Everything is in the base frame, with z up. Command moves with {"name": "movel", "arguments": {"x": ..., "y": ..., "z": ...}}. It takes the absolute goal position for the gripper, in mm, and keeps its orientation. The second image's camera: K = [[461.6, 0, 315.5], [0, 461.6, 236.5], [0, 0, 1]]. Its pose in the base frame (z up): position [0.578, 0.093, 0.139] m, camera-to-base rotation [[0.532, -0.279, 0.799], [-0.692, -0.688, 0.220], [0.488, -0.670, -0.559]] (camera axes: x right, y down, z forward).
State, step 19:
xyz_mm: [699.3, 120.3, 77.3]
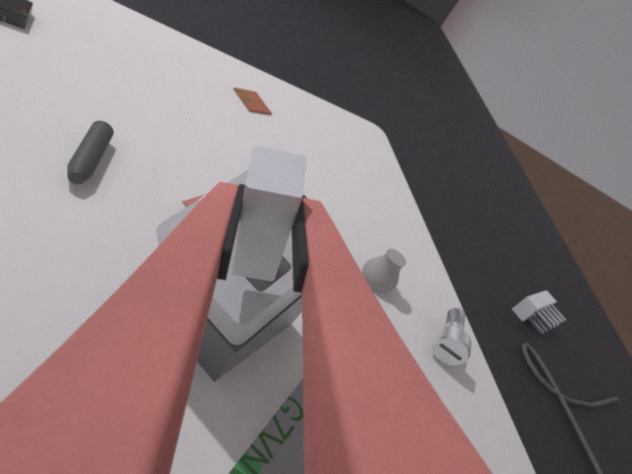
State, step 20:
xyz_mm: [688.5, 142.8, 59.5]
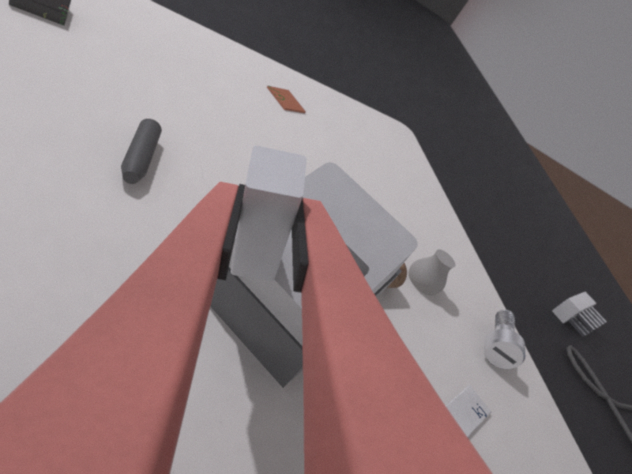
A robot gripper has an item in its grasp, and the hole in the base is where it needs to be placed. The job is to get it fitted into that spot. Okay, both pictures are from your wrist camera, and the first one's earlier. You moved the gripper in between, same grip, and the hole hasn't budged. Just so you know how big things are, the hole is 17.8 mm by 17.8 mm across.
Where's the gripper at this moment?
[688.5, 142.8, 59.5]
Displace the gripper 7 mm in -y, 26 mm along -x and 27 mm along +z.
{"name": "movel", "arguments": {"x": 662.5, "y": 135.8, "z": 86.5}}
